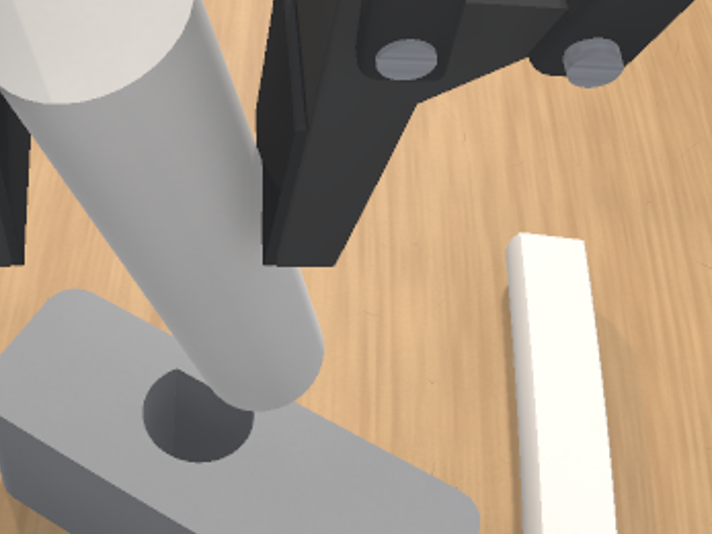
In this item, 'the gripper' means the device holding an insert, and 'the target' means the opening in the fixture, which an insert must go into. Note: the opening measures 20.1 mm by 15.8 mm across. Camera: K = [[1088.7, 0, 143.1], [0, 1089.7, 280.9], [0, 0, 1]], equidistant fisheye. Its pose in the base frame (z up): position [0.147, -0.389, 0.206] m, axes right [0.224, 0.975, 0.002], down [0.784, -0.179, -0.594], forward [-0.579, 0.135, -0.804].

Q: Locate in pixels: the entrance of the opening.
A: (198, 412)
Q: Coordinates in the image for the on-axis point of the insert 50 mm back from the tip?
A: (187, 207)
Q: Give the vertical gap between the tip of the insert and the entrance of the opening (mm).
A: 27 mm
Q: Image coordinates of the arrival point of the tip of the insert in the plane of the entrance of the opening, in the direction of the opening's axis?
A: (247, 433)
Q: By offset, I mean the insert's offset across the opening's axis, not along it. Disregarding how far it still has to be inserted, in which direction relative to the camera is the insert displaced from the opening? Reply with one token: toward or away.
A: toward
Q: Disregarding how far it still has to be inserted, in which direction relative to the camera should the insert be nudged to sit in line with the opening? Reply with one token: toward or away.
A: away
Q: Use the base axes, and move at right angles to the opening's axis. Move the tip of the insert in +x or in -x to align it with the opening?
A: -x
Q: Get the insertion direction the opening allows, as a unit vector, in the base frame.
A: [0.00, 0.00, -1.00]
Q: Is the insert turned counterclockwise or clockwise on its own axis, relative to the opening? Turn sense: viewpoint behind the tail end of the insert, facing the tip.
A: Counterclockwise
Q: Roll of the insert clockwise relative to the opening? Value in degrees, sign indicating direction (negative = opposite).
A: -33
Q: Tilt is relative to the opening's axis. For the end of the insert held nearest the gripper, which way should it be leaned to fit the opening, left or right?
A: right
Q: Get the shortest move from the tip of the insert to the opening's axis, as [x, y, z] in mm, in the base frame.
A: [-6.1, -7.4, 0.0]
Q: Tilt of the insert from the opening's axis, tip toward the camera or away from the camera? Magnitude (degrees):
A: Away, 15 deg
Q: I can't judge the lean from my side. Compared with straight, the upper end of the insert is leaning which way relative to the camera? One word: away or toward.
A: toward
